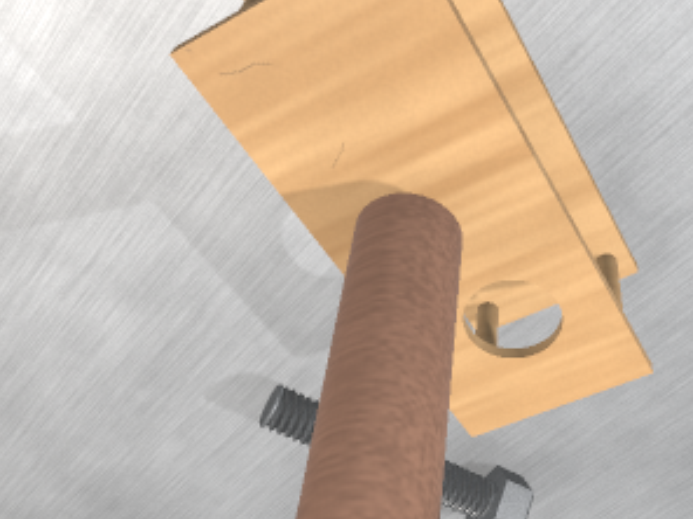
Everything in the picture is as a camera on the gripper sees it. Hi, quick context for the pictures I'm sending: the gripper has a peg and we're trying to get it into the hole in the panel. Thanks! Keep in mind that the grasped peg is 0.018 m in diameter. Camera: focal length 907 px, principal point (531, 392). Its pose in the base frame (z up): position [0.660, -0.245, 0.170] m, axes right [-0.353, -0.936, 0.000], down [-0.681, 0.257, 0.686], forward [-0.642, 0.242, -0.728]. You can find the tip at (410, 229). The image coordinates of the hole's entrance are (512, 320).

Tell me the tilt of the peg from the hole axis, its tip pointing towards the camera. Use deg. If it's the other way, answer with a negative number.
6.0

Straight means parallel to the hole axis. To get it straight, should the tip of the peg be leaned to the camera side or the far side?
Lean it 6.0° to the far side.

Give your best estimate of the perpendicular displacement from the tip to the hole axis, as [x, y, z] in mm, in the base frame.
[-26.2, -8.3, 0.0]

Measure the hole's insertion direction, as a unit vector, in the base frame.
[0.00, 0.00, -1.00]

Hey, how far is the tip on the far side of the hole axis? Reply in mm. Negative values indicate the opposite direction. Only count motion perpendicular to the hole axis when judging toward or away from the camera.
-19

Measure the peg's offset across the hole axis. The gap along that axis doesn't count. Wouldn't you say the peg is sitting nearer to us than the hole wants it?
Yes

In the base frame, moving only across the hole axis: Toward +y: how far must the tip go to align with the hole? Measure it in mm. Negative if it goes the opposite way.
-8

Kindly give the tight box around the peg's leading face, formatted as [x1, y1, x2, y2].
[368, 195, 451, 260]

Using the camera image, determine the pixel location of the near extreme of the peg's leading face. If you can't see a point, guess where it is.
(411, 195)

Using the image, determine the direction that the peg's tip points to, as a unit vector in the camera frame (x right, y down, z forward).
[0.00, -0.76, 0.65]

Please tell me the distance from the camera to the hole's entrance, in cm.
17.0 cm

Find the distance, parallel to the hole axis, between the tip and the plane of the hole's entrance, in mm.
2 mm

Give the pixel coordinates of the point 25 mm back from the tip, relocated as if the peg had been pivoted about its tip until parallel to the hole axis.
(393, 321)

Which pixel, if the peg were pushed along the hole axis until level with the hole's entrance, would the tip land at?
(411, 221)

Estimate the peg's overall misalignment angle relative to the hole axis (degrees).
6.1°
